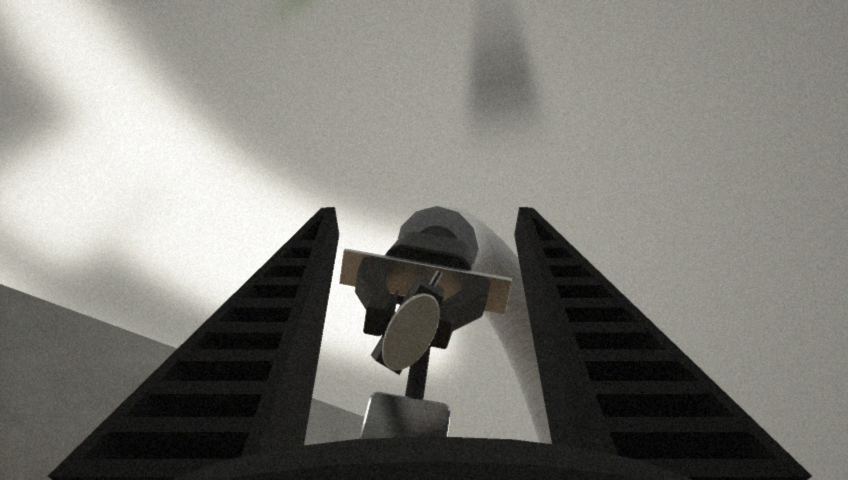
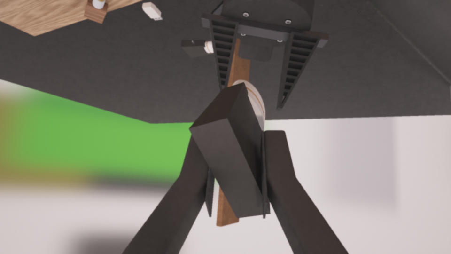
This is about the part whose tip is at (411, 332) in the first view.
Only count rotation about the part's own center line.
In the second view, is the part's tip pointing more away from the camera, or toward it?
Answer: away

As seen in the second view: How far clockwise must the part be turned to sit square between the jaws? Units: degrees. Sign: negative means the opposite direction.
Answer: 20

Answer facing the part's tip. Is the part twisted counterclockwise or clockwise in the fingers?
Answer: clockwise
